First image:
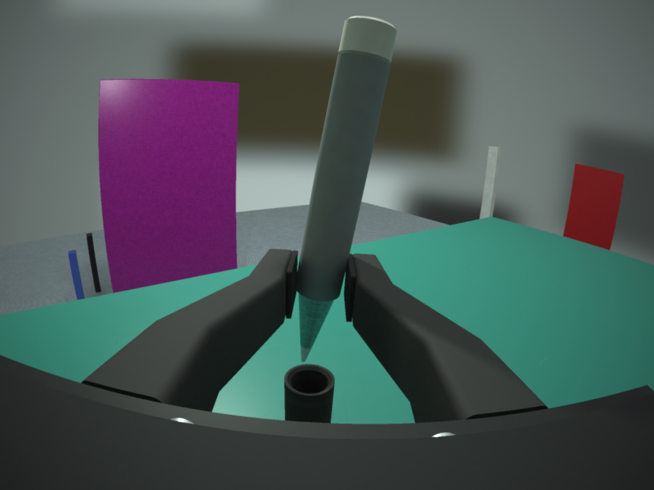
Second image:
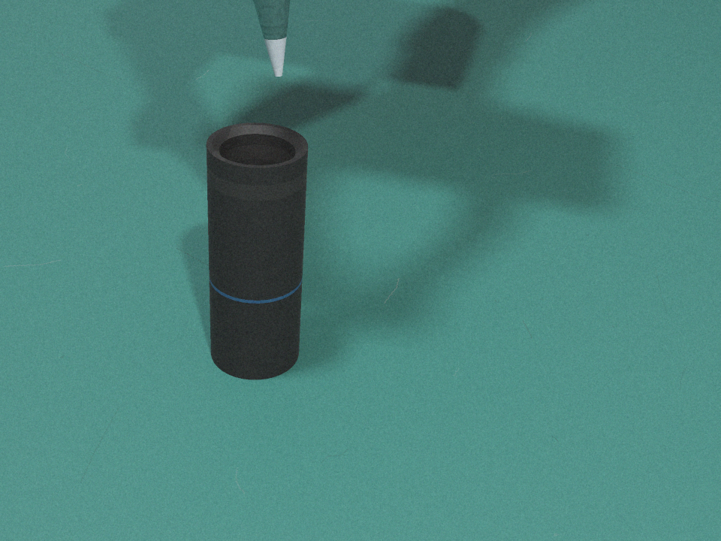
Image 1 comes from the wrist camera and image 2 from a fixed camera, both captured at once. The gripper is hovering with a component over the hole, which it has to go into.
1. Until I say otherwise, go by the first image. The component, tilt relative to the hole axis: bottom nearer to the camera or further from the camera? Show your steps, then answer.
If it were straight, the component would be seen about 53° from end-on
It's seen about 50° from end-on
Its tail end leans 53 - 50 = 3° nearer to the camera, so its bottom points further from the camera
Answer: further

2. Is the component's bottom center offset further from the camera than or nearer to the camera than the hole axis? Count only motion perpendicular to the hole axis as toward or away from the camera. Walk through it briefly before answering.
The first image: bottom at (303, 360), hole at (309, 378)
The second image: bottom at (278, 75), hole at (257, 144)
Let g be the gap along the axis, d the offset away from the first image's camera, and s the offset to the right in the first image
s ≈ -2.9 mm
In the first image it looks 7.4 mm out along the axis: 0.77 g + 0.64 d + 0.01 s = 7.4
In the second image it looks 14.9 mm out along the axis: 0.9 g - 0.43 d + 0.12 s = 14.9
Solving: g = 14.3 mm, d = -5.6 mm
Answer: nearer

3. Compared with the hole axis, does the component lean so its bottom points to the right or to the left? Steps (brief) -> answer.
Bottom at (303, 360)
50 mm back along its center line: (325, 248)
If it were straight, that would be at (307, 243)
The difference has a component of 18.6 px to the right
At about 2.9 px/mm, that's 18.6 / 2.9 = 6.4 mm
Its tail end leans asin(6.4 / 50) = 7° that way, so its bottom points to the left
Answer: left
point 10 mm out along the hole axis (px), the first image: (310, 361)
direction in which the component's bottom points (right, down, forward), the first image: [-0.19, 0.92, 0.35]
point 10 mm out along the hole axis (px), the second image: (258, 102)
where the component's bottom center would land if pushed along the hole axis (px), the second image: (277, 135)
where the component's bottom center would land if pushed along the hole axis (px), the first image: (302, 386)
